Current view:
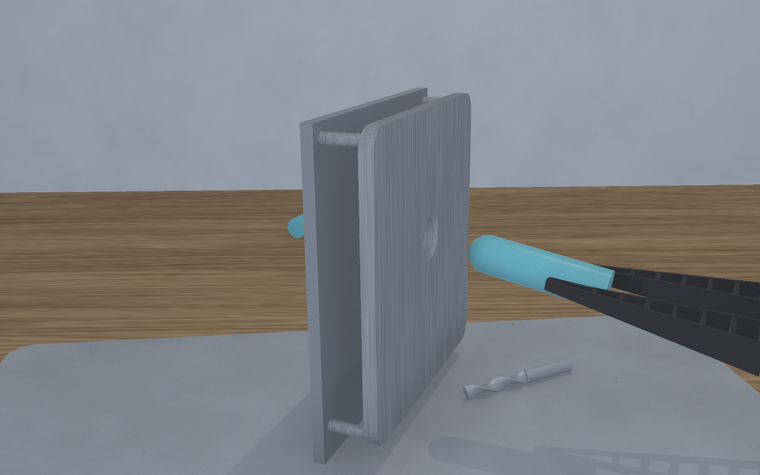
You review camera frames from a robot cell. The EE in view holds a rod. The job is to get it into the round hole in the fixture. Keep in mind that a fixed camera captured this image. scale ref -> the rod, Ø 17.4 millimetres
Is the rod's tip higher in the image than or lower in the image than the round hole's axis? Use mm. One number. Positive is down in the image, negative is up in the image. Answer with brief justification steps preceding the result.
Tip at (470, 248), round hole at (430, 236)
Gap along the axis ≈ 20.4 mm
Pushed straight in, it lands at (427, 244)
Its miss has a component of 7.7 px down in the image
Scale that way ≈ 2.17 px/mm
Offset = 7.7 / 2.17 = 3.5 mm
Answer: 3.5
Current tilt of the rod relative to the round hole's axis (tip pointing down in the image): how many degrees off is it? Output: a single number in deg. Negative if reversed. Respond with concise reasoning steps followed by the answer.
Tip at (470, 248)
50 mm back along its center line: (579, 281)
If it were straight, that would be at (584, 261)
The difference has a component of 20.9 px down in the image
At about 2.35 px/mm, that's 20.9 / 2.35 = 8.9 mm
Its back end leans asin(8.9 / 50) = 10° that way, so its tip points up in the image
Answer: -10
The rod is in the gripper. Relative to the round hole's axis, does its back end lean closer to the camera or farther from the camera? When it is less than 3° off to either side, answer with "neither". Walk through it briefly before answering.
If it were straight, the rod would be seen about 75° from end-on
It's seen about 75° from end-on
Its back end leans 75 - 75 = 0°
Answer: neither
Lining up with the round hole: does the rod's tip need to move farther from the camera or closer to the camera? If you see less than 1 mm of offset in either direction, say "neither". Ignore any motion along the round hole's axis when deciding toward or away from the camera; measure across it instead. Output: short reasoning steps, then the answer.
Tip at (470, 248), round hole at (430, 236)
Gap along the axis ≈ 20.4 mm
Pushed straight in, it lands at (427, 244)
Its miss has a component of 2.9 px closer to the camera
Scale that way ≈ 0.67 px/mm
Offset = 2.9 / 0.67 = 4.3 mm
Answer: Farther
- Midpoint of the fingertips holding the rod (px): (552, 274)
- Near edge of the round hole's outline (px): (424, 236)
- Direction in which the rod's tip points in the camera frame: [-0.89, -0.27, 0.37]
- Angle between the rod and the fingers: 3°
